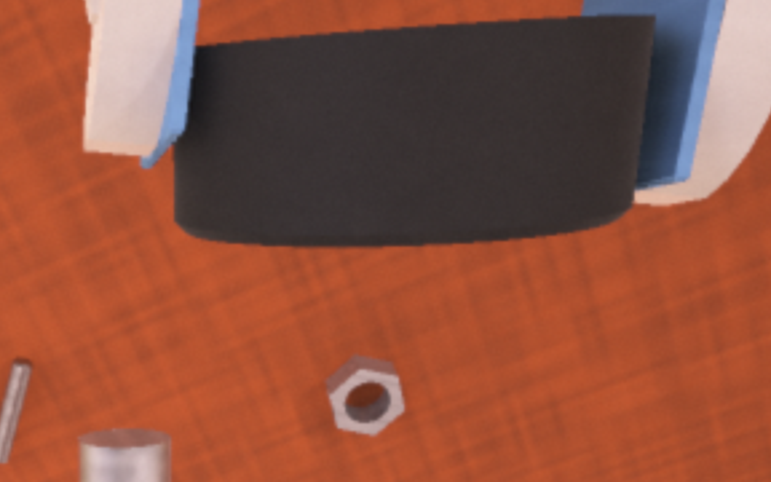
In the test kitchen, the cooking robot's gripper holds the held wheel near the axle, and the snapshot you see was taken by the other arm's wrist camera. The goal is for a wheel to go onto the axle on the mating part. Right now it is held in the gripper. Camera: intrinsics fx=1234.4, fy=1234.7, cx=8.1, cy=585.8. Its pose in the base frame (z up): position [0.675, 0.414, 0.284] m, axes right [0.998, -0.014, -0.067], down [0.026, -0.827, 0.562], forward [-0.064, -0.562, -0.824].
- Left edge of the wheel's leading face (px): (174, 230)

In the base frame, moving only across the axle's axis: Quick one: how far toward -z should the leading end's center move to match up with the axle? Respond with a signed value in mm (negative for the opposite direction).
-16.4
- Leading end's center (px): (391, 221)
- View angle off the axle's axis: 78°
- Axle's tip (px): (124, 438)
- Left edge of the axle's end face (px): (78, 437)

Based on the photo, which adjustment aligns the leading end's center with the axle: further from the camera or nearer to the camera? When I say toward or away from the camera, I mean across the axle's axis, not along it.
Nearer

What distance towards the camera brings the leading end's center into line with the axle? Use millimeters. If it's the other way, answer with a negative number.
+19.0
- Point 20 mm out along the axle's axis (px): (120, 80)

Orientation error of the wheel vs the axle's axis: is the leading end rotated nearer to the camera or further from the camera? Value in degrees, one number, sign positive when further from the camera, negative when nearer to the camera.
+3

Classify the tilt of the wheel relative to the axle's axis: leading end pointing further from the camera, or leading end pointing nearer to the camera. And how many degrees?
Further, 3°

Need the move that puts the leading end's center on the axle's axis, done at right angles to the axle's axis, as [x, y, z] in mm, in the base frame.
[-18.8, 3.6, 16.4]

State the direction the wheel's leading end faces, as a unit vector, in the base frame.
[0.06, -0.97, 0.22]
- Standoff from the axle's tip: 11.1 mm
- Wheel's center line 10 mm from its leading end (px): (400, 64)
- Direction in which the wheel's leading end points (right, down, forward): [0.06, 0.93, 0.37]

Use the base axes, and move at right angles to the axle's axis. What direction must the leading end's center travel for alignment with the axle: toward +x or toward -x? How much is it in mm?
-x, 18.8 mm
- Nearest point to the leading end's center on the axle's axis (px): (122, 247)

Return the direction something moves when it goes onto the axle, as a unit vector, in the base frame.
[0.04, -0.96, 0.26]
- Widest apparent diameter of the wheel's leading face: 458 px
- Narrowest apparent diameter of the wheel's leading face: 47 px
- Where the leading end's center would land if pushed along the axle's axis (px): (382, 382)
